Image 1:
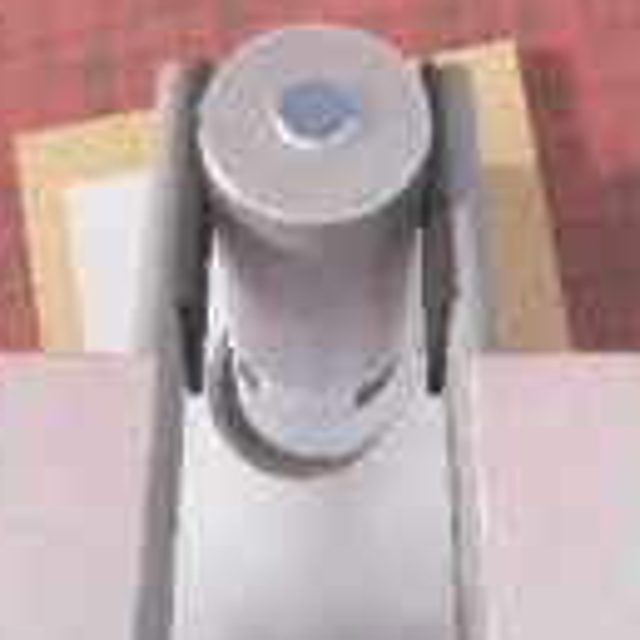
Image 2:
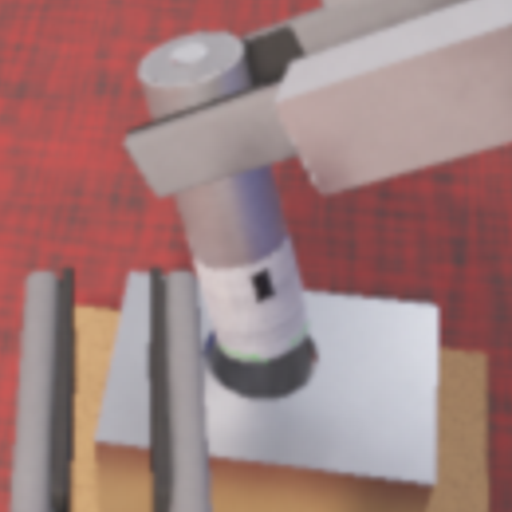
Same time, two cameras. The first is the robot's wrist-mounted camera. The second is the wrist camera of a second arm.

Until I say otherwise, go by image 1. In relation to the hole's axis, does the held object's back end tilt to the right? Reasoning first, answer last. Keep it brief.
Tip at (317, 381)
50 mm back along its center line: (316, 215)
If it were straight, that would be at (248, 367)
The difference has a component of 62.1 px to the right
At about 9.81 px/mm, that's 62.1 / 9.81 = 6.3 mm
Its back end leans asin(6.3 / 50) = 7° that way, so its tip points to the left
Answer: Yes

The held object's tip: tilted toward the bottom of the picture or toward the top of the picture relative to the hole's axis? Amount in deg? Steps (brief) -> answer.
Tip at (317, 381)
50 mm back along its center line: (316, 215)
If it were straight, that would be at (248, 367)
The difference has a component of 155.0 px toward the top of the picture
At about 9.88 px/mm, that's 155.0 / 9.88 = 15.7 mm
Its back end leans asin(15.7 / 50) = 18° that way, so its tip points toward the bottom of the picture
Answer: 18 deg down

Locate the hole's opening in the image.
(300, 385)

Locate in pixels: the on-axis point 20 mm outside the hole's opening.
(275, 381)

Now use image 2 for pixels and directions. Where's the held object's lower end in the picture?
(264, 331)

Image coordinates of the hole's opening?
(260, 354)

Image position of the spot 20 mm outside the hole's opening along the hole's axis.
(267, 296)

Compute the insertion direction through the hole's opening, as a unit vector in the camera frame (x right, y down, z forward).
[0.01, 0.64, 0.76]

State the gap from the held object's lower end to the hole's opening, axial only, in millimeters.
4.6

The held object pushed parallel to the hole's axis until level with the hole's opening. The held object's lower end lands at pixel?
(262, 344)

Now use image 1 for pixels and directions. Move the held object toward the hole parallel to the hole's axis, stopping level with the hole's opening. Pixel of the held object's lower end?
(322, 382)

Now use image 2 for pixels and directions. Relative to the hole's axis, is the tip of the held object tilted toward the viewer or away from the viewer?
Toward

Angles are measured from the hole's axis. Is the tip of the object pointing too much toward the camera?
Yes
